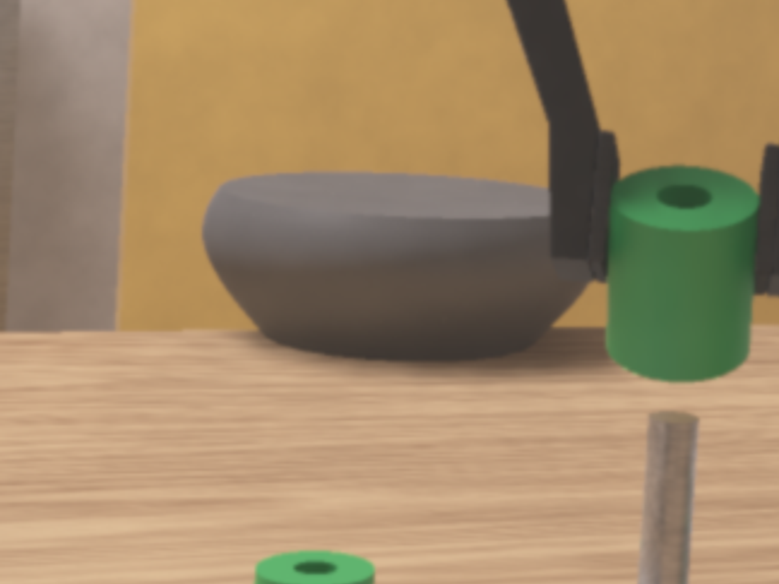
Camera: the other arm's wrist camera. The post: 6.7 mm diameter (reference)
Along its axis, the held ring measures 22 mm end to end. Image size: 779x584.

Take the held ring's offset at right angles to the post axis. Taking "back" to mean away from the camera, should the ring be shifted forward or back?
forward

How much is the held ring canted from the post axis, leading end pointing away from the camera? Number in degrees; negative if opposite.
19

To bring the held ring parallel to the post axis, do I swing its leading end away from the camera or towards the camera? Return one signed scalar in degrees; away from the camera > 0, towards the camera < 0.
-19

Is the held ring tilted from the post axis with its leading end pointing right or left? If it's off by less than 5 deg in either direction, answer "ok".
ok

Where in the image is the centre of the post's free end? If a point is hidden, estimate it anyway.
(673, 416)

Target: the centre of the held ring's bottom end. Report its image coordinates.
(678, 346)

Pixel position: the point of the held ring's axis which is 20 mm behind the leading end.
(683, 209)

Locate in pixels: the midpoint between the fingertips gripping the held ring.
(679, 279)

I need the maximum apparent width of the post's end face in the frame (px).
51 px

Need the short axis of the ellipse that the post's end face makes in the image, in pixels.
11 px

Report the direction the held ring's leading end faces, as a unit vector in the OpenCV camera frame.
[-0.04, 0.92, 0.38]

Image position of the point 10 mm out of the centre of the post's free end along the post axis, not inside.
(678, 340)

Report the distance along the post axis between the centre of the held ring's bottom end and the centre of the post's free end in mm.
9 mm

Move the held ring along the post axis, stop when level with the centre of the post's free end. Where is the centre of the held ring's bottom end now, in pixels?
(674, 412)
